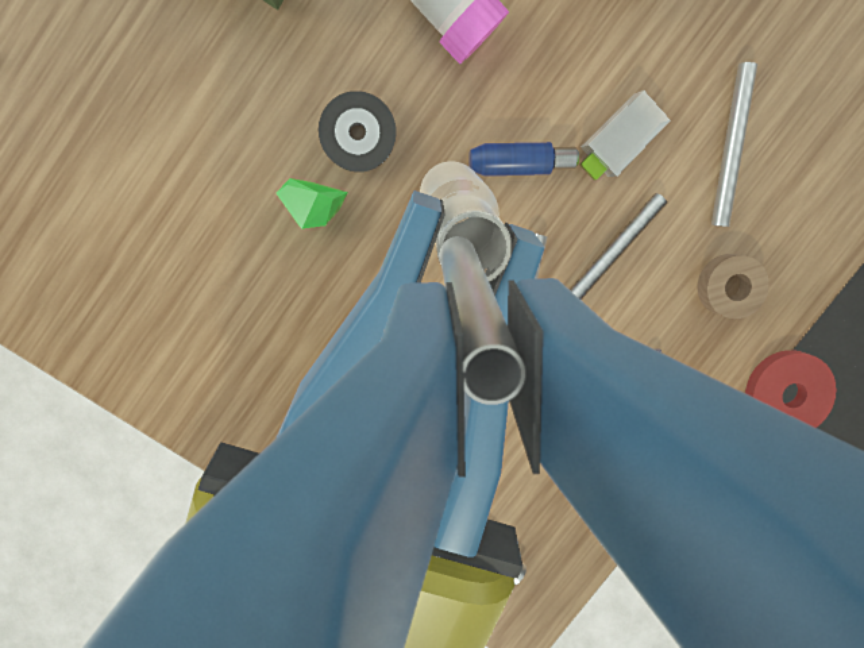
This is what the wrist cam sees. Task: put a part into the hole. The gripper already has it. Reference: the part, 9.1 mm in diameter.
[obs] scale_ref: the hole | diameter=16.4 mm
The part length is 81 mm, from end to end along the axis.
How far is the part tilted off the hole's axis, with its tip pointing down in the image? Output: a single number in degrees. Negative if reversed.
0
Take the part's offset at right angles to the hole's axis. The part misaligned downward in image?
Yes
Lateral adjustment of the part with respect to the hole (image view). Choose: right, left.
Right
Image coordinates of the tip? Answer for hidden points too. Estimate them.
x=457, y=254
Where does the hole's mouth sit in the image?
x=474, y=248
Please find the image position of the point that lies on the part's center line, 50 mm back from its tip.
x=474, y=310
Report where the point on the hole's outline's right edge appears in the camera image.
x=506, y=248
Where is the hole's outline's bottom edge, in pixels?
x=473, y=279
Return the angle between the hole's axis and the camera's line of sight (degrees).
13 deg
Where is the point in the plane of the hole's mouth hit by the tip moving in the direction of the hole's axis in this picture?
x=457, y=253
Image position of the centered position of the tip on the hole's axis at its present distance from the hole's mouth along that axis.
x=474, y=249
